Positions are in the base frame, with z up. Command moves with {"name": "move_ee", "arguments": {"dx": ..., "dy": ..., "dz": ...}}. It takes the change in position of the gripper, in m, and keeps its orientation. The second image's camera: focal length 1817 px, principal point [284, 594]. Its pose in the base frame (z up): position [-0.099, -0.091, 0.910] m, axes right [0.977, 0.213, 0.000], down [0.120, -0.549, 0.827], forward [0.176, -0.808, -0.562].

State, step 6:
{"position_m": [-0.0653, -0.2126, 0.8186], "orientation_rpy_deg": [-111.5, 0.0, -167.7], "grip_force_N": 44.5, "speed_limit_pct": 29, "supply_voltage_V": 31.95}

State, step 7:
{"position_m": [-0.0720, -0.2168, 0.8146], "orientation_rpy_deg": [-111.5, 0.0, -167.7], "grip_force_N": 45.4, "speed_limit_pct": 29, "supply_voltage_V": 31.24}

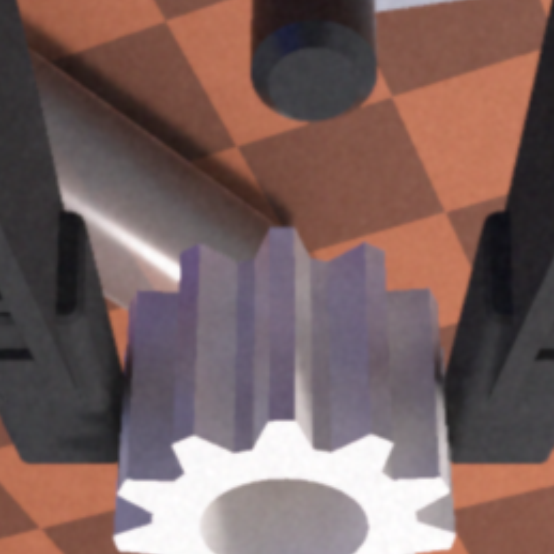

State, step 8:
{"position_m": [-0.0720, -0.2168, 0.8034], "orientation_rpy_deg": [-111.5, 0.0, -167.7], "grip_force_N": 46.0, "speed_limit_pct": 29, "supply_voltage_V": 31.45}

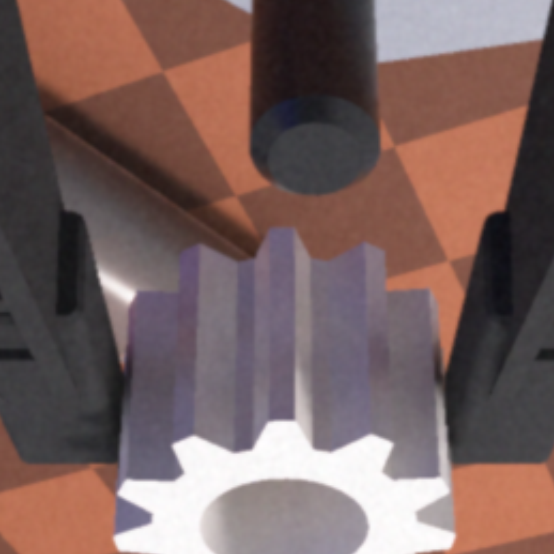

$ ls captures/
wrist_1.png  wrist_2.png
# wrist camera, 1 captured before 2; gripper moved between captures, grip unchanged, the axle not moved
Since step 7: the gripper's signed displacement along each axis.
[0.0000, 0.0000, -0.0112]

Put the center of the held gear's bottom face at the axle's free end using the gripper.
{"name": "move_ee", "arguments": {"dx": 0.0032, "dy": -0.0001, "dz": -0.0249}}

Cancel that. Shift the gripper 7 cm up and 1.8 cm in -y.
{"name": "move_ee", "arguments": {"dx": 0.0000, "dy": -0.0180, "dz": 0.0700}}
